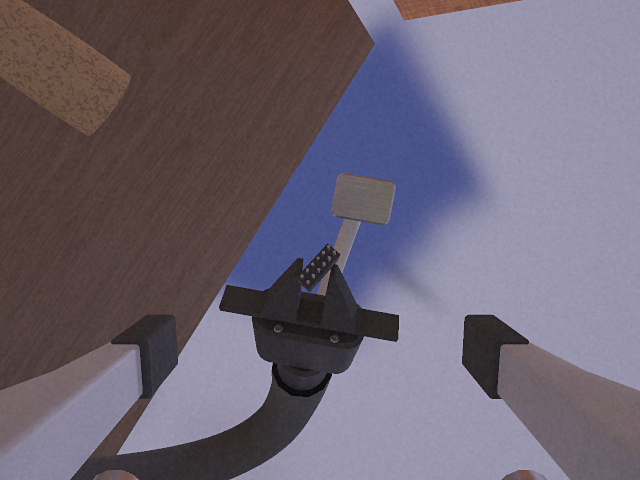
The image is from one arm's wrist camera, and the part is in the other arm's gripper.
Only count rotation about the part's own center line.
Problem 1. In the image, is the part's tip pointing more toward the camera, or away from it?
Toward
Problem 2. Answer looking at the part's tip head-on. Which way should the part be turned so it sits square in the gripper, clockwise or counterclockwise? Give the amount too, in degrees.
32° counterclockwise
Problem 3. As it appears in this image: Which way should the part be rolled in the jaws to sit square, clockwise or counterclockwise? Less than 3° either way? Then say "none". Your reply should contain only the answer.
Counterclockwise
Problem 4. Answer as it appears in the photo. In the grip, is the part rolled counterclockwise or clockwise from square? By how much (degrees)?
32° clockwise
